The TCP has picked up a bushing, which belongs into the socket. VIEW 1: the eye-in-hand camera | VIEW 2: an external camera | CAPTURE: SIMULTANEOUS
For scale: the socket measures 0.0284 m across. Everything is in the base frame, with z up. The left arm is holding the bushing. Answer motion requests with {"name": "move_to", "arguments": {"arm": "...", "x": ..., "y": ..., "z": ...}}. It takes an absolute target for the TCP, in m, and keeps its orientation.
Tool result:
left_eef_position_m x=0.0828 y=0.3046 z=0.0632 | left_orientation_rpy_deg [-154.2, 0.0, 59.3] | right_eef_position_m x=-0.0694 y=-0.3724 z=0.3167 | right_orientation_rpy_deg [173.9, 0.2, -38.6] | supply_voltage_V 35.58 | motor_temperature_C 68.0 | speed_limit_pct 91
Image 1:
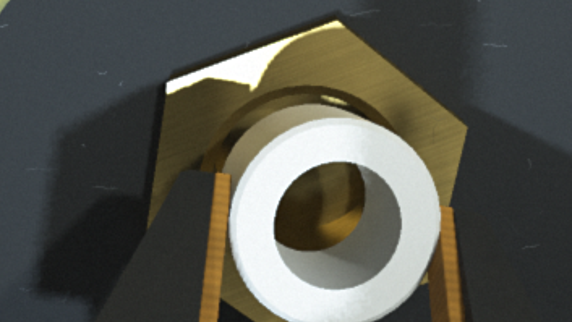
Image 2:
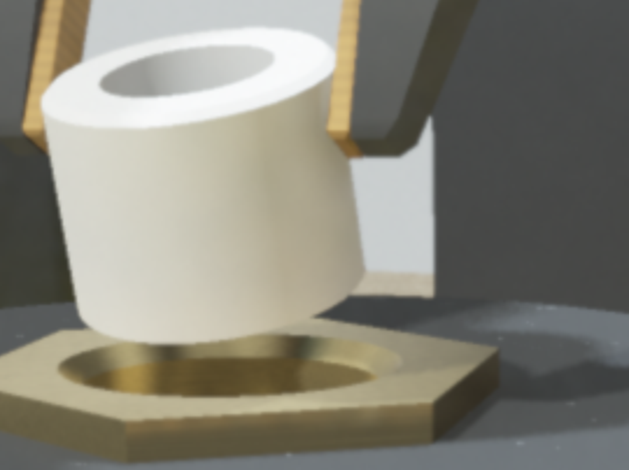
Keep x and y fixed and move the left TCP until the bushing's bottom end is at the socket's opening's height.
{"name": "move_to", "arguments": {"arm": "left", "x": 0.0828, "y": 0.3046, "z": 0.0555}}
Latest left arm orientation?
[-154.2, 0.0, 59.3]
